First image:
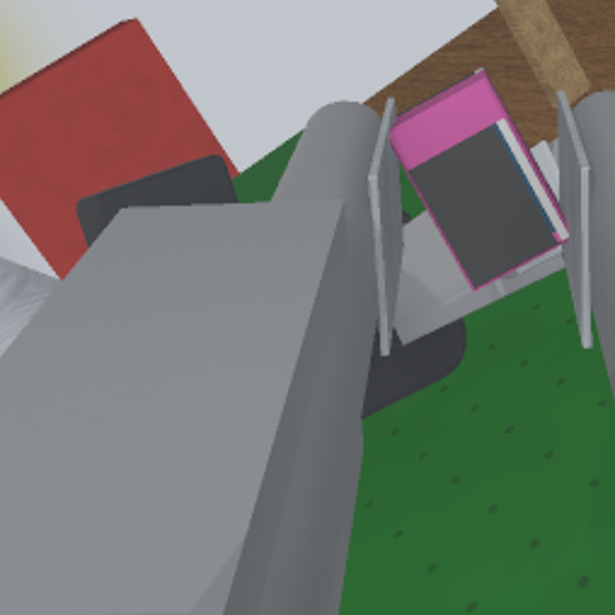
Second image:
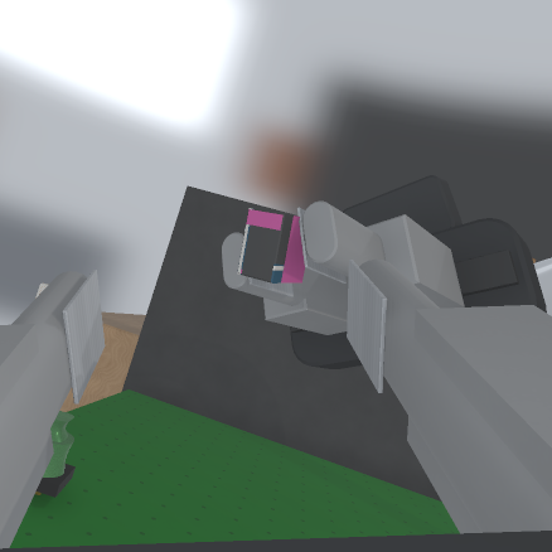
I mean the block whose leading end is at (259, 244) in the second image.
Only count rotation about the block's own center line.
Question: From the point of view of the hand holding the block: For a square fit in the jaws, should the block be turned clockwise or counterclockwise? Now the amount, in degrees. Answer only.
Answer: Clockwise, 27 deg
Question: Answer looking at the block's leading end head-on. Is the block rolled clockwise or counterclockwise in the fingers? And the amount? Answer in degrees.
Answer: Clockwise, 27 deg
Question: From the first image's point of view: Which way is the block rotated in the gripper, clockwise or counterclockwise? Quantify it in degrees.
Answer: Counterclockwise, 27 deg
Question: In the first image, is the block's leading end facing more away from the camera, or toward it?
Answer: Away
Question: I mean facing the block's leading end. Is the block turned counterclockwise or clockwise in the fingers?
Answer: Clockwise
